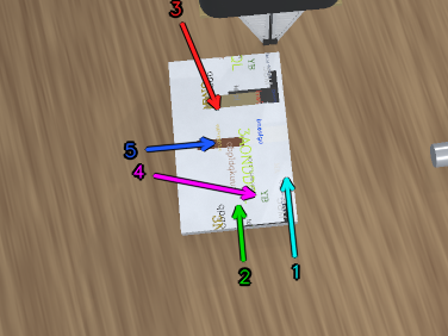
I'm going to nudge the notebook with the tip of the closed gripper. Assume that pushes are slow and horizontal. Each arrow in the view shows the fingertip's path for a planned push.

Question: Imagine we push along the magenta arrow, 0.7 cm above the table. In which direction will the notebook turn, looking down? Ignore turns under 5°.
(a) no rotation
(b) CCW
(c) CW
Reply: b

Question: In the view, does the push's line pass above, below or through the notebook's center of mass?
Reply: Below it

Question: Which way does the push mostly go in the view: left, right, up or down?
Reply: right

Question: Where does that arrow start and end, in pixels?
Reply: From (155, 175) to (253, 194)
